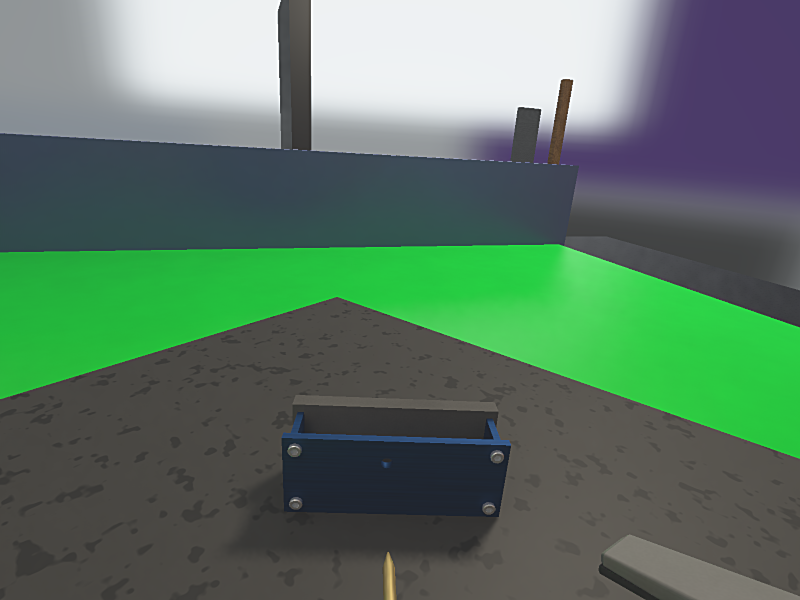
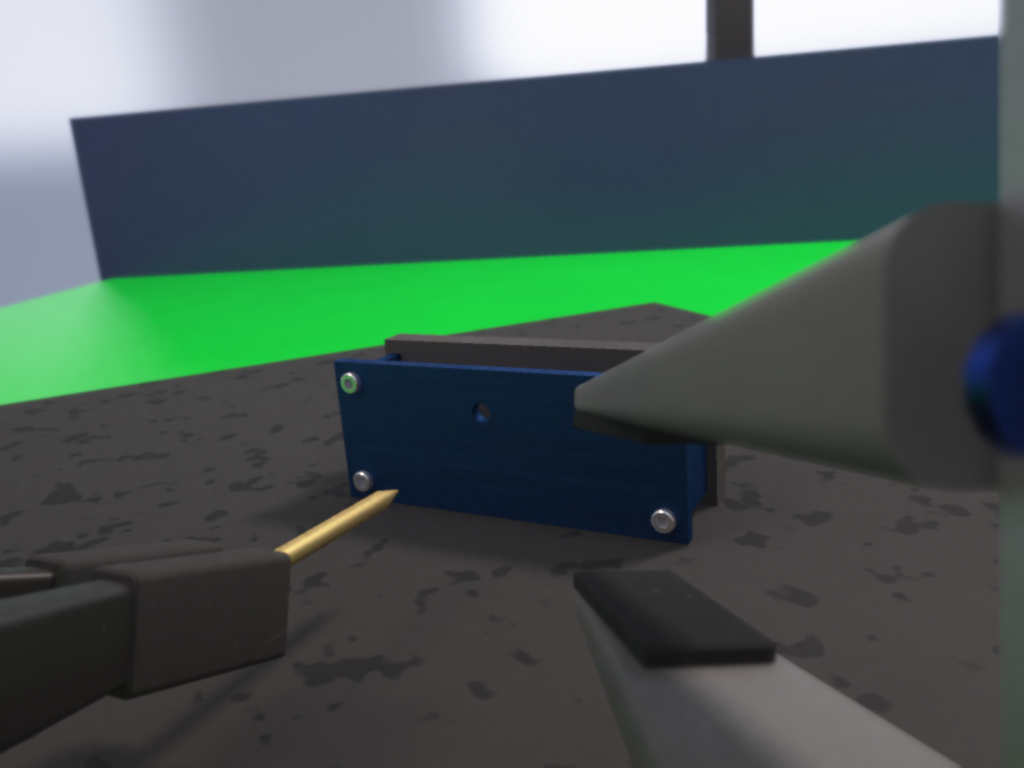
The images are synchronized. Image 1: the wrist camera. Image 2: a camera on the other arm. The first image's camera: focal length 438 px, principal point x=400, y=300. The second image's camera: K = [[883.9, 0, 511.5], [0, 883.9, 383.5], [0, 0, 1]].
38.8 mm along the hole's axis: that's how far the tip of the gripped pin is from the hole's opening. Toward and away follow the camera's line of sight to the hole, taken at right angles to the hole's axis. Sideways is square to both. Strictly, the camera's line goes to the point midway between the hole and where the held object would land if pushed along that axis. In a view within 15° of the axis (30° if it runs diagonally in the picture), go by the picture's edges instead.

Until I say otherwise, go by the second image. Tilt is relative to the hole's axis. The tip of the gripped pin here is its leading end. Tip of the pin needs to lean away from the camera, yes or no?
No
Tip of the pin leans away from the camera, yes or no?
Yes
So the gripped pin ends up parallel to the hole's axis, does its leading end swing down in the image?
no
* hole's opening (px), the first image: x=386, y=463
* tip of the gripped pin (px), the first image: x=388, y=552
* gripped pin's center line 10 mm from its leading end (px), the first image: x=389, y=578
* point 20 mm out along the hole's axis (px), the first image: x=386, y=499
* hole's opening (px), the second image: x=480, y=413
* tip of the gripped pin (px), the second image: x=397, y=491
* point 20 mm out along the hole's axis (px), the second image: x=438, y=438
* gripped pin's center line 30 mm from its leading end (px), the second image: x=307, y=544
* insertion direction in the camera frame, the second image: [0.45, -0.27, 0.85]
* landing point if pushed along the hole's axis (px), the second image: x=484, y=433
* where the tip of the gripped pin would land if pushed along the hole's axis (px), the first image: x=387, y=473
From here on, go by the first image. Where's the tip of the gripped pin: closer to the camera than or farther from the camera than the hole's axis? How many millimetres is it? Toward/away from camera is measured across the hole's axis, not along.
farther, 5.3 mm
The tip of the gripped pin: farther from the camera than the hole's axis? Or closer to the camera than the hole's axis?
farther
